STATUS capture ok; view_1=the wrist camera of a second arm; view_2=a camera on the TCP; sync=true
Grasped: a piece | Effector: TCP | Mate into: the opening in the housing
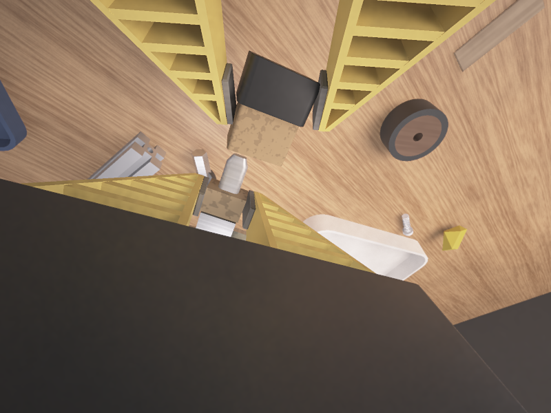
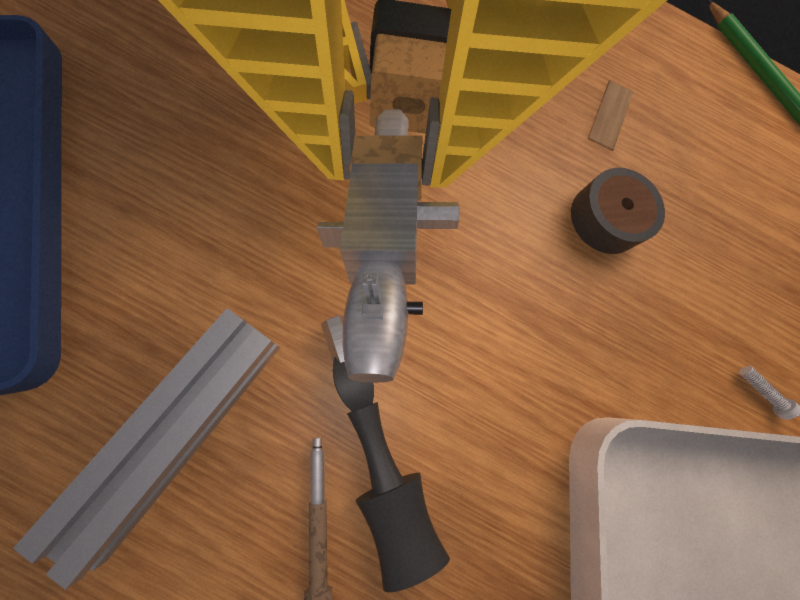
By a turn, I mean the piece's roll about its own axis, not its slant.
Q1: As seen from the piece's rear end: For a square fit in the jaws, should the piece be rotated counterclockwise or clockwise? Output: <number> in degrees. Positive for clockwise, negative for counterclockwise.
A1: 6
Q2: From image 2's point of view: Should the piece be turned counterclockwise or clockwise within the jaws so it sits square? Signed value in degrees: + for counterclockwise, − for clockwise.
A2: -6
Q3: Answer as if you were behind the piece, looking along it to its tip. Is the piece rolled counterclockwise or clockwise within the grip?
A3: Counterclockwise
